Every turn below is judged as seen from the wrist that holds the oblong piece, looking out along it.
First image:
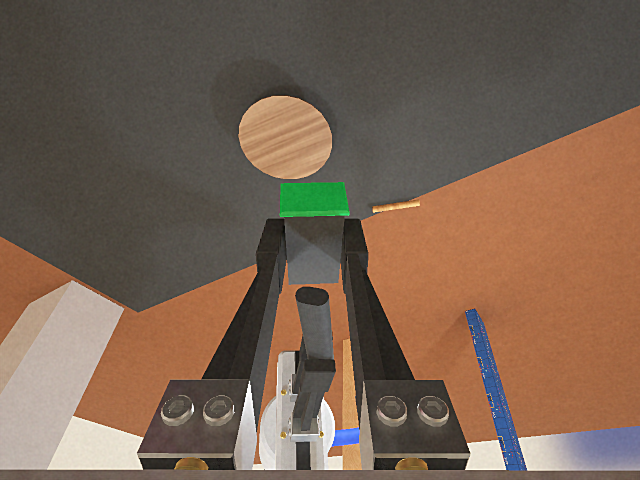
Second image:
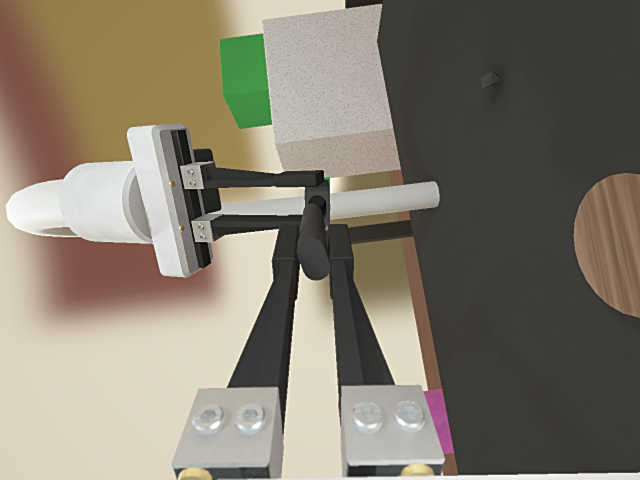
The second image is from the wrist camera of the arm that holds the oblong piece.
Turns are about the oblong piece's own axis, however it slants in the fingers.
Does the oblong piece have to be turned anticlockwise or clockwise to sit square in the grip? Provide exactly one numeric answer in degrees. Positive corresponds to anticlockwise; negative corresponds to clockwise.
-18
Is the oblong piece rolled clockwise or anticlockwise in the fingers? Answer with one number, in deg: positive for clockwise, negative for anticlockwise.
-18
